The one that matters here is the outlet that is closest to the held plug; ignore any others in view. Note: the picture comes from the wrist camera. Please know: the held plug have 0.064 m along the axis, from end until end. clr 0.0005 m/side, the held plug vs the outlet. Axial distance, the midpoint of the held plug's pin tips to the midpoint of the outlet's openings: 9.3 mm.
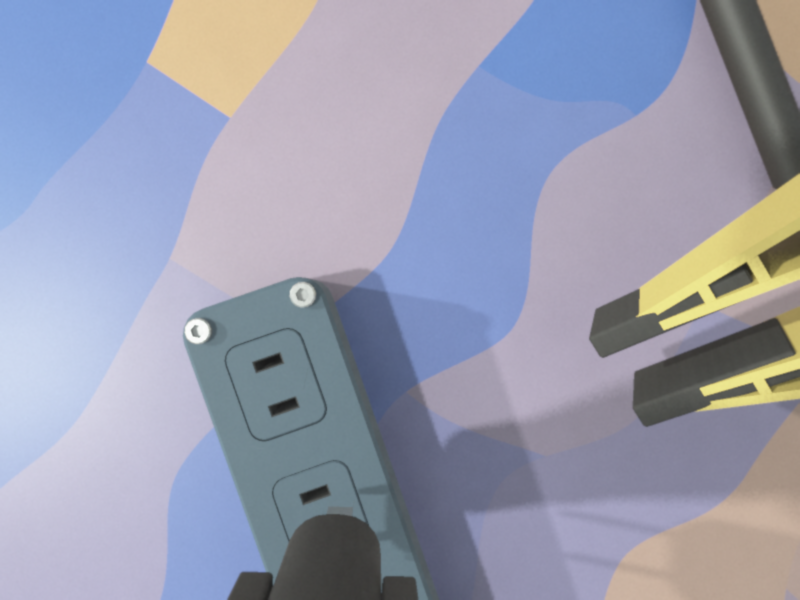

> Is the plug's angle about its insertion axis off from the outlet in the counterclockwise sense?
No.

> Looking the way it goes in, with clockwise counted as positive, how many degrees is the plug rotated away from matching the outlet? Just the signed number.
+22
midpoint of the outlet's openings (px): [322, 516]
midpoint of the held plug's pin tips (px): [339, 533]
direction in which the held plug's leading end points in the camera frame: [-0.04, -0.01, 1.00]
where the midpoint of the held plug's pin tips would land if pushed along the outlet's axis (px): [341, 518]
